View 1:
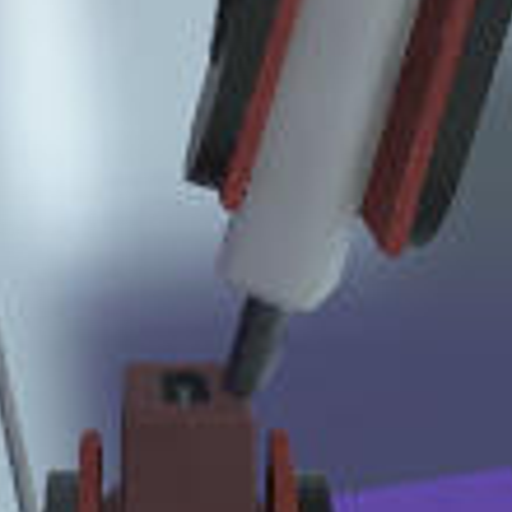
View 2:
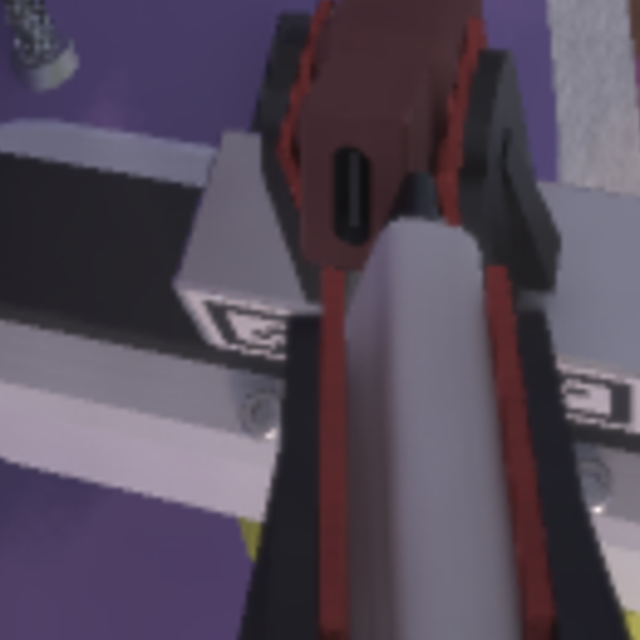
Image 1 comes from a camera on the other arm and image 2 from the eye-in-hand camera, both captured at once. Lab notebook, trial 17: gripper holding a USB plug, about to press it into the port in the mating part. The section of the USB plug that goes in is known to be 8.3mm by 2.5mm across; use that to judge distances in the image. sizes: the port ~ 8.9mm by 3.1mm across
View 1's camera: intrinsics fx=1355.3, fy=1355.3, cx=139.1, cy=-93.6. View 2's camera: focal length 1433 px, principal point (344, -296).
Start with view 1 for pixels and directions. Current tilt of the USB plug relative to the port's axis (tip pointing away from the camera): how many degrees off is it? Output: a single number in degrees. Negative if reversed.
+5
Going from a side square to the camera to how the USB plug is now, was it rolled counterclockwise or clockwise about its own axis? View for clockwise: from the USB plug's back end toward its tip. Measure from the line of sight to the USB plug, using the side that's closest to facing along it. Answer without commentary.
clockwise
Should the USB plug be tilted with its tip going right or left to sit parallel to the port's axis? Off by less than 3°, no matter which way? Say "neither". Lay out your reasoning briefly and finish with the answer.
Tip at (248, 379)
20 mm back along its center line: (329, 98)
If it were straight, that would be at (246, 84)
The difference has a component of 81.6 px right
At about 14.58 px/mm, that's 81.6 / 14.58 = 5.6 mm
Its back end leans asin(5.6 / 20) = 16° that way, so its tip points left
Answer: right
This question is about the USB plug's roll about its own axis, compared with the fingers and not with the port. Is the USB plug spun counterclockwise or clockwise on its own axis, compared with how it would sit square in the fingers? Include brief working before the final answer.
Across its tip, its midline runs from (231, 373) to (265, 386)
Square in the fingers, that would run from (230, 374) to (265, 384)
So it's rolled about 18° clockwise
Answer: clockwise
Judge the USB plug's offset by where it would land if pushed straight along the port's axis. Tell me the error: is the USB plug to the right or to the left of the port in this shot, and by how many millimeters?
To the right, 4.3 millimeters
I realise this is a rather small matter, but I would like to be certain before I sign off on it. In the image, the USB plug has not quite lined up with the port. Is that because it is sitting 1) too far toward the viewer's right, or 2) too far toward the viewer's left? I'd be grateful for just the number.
1
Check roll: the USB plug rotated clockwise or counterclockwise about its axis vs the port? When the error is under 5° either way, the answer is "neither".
clockwise
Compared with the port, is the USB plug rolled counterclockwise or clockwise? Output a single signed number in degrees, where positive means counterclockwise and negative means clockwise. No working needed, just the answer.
-18
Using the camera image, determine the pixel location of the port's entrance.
(184, 386)
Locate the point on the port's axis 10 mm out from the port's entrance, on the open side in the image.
(184, 237)
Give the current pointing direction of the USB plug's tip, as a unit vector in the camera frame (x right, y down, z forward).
[-0.28, 0.96, 0.01]
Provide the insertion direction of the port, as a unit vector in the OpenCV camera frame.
[0.00, 1.00, -0.09]
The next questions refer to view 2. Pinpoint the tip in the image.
(406, 210)
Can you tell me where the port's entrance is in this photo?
(351, 196)
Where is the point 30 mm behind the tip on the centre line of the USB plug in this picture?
(429, 604)
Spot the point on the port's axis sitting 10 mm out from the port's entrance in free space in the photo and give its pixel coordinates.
(312, 285)
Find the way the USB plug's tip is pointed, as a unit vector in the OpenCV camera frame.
[0.00, -0.40, 0.91]
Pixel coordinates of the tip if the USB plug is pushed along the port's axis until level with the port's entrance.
(407, 207)
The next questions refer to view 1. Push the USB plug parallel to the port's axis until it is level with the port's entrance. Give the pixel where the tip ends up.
(248, 386)
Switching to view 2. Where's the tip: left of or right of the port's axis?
right
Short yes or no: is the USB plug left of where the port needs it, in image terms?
No
